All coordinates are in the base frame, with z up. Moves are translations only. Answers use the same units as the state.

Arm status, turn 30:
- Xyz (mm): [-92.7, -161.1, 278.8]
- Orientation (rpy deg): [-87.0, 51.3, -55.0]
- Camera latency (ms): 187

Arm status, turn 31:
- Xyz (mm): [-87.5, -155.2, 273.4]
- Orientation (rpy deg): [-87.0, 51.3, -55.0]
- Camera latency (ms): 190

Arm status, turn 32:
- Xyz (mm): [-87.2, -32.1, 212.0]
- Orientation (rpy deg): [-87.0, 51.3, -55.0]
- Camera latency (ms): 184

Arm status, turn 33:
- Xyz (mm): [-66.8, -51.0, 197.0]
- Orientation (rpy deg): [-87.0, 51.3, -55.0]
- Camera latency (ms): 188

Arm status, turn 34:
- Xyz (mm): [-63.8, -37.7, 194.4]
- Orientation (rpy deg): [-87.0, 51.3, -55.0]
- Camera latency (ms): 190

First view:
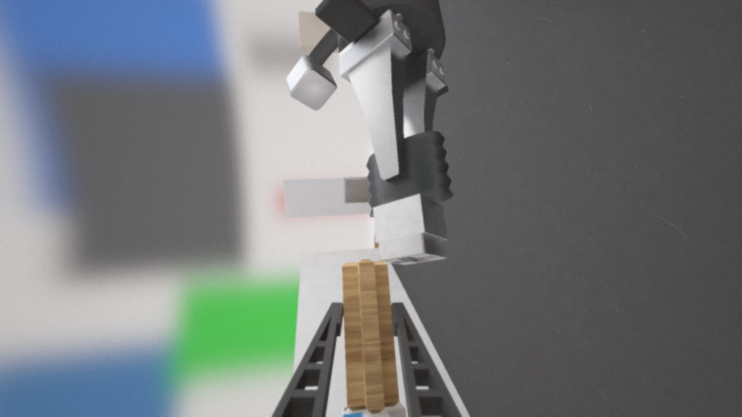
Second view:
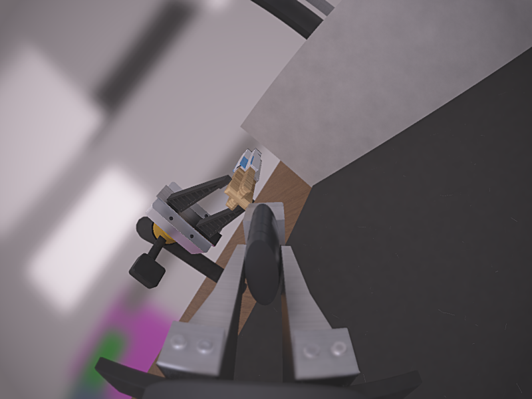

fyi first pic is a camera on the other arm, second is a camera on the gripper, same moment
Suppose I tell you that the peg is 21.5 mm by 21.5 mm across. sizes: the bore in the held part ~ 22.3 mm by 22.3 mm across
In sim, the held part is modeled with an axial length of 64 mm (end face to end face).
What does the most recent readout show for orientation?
[-87.0, 51.3, -55.0]
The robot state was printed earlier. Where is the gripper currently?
[-63.8, -37.7, 194.4]
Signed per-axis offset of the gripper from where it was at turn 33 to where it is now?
[3.0, 13.3, -2.6]
